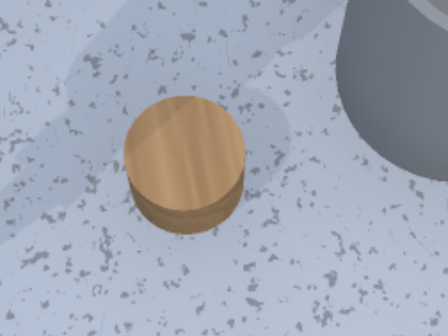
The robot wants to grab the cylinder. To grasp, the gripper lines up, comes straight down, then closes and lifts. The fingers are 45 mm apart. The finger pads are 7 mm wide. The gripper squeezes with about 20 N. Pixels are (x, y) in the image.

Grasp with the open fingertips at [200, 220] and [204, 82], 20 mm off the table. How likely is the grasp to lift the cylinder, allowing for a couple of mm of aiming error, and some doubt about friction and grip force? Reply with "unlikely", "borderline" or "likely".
borderline
